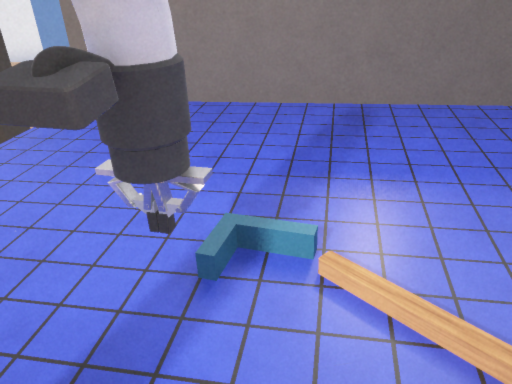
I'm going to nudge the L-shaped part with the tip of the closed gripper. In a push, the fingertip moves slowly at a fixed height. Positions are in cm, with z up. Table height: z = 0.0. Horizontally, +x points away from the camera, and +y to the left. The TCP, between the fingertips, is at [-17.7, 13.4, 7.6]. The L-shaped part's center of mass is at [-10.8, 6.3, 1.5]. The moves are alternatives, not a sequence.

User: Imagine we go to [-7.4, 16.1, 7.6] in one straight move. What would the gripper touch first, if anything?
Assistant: Nothing

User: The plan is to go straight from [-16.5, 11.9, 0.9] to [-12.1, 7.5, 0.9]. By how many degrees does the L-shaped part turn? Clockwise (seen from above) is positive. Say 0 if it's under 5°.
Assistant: 0

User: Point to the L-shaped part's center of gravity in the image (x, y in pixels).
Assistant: [250, 240]

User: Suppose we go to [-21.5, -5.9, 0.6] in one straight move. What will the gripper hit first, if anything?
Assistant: The hammer
